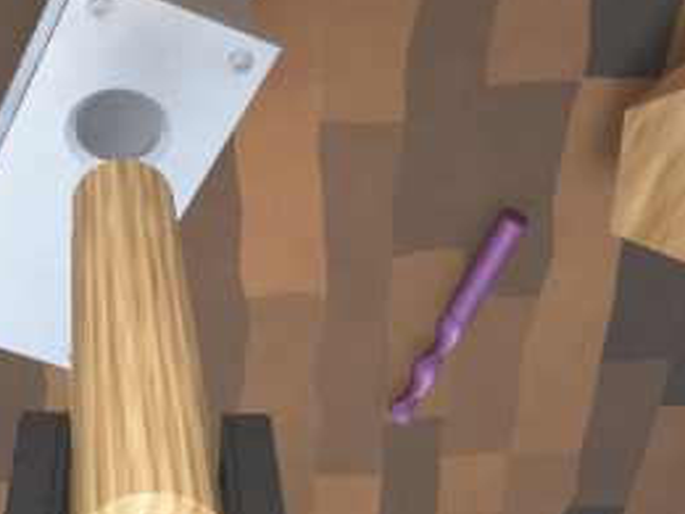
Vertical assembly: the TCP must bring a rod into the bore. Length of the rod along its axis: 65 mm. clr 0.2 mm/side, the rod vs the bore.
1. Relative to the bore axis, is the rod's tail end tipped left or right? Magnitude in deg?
4.0 degrees right
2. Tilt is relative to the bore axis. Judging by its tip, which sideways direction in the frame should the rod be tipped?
Right
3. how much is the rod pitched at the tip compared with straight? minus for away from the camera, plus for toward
-5.4°
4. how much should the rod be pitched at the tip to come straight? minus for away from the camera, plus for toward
+5.4°
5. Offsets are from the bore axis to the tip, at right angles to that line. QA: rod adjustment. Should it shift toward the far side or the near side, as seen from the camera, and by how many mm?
Far side, 5.9 mm
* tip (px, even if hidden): (122, 197)
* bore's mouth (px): (118, 133)
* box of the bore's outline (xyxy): [74, 96, 162, 168]
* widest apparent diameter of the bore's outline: 88 px
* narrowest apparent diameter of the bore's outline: 72 px
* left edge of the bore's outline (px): (74, 131)
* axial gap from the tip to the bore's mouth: 25.9 mm
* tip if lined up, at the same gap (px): (112, 224)
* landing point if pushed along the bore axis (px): (126, 108)
